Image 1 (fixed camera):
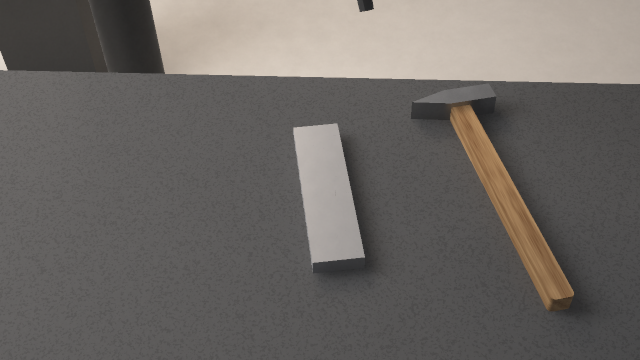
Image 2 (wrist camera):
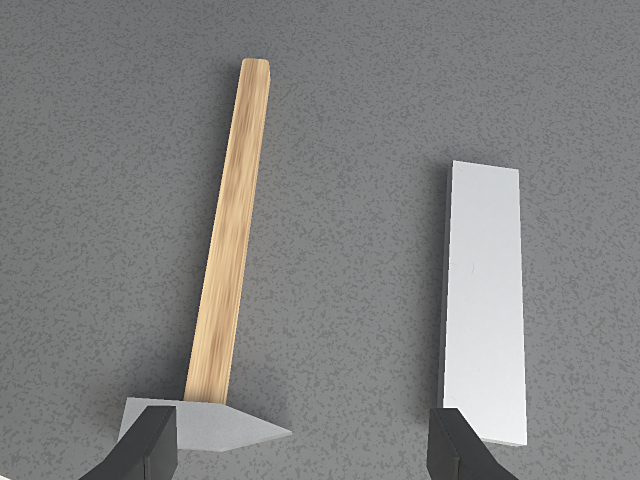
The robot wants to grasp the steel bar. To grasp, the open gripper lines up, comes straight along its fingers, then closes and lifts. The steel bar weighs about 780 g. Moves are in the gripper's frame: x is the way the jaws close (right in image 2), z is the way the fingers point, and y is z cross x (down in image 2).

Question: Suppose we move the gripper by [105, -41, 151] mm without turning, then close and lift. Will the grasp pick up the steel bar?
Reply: No
